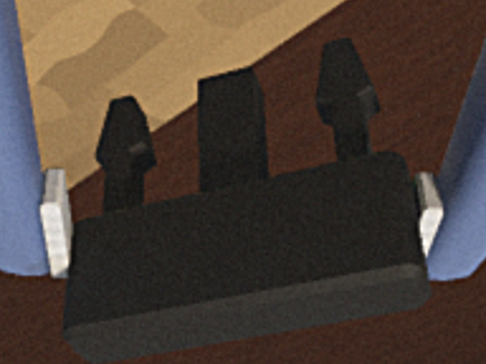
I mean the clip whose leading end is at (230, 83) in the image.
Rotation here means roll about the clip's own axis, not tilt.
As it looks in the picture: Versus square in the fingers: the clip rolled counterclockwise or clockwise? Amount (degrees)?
21 deg counterclockwise
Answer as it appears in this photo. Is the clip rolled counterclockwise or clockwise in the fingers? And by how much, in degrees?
21 deg counterclockwise
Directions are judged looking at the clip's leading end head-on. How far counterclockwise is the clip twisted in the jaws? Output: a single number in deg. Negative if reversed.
-21
